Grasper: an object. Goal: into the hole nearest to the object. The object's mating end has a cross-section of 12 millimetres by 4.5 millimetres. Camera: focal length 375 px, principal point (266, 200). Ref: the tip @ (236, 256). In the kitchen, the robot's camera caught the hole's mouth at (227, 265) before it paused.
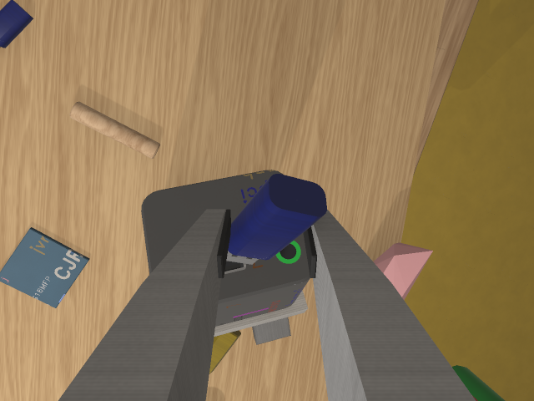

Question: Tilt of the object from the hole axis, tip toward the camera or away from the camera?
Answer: Toward
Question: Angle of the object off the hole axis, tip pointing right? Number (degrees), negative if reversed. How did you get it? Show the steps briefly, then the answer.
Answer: Tip at (236, 256)
30 mm back along its center line: (274, 218)
If it were straight, that would be at (236, 220)
The difference has a component of 38.4 px right
At about 3.62 px/mm, that's 38.4 / 3.62 = 10.6 mm
Its rear end leans asin(10.6 / 30) = 21° that way, so its tip points left
Final answer: -21
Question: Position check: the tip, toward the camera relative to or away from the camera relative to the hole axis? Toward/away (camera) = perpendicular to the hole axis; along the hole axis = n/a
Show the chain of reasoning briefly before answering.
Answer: Tip at (236, 256), hole at (227, 265)
Gap along the axis ≈ 24.7 mm
Pushed straight in, it lands at (235, 276)
Its miss has a component of 11.5 px toward the camera
Scale that way ≈ 2.42 px/mm
Offset = 11.5 / 2.42 = 4.8 mm
Final answer: Toward
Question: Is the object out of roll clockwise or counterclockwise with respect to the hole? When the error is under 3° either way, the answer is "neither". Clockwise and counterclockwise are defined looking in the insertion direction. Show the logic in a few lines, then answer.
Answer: Across its tip, its midline runs from (219, 253) to (252, 258)
Matched to the hole, that would run from (219, 258) to (251, 254)
So it's rolled about 15° clockwise
Final answer: Clockwise
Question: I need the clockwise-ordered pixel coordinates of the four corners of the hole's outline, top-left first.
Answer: (211, 263), (241, 256), (244, 267), (214, 274)
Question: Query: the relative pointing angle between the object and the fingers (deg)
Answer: 62°
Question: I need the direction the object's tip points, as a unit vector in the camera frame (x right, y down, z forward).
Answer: [-0.42, 0.47, 0.78]
